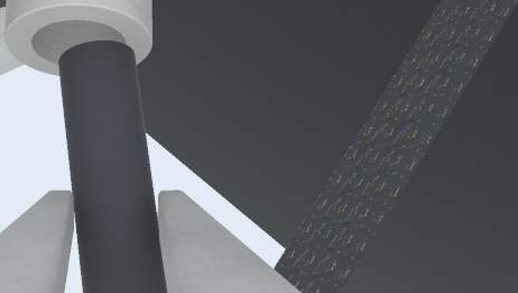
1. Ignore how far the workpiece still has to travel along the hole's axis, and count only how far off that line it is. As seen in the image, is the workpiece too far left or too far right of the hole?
Too far right
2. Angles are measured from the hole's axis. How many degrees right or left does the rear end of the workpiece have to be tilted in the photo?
7° left.
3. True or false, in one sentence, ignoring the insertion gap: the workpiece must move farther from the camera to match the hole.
False, it must not move farther from the camera.
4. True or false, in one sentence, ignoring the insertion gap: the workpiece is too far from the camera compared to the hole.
True, it is too far from the camera.
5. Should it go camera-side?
Yes.
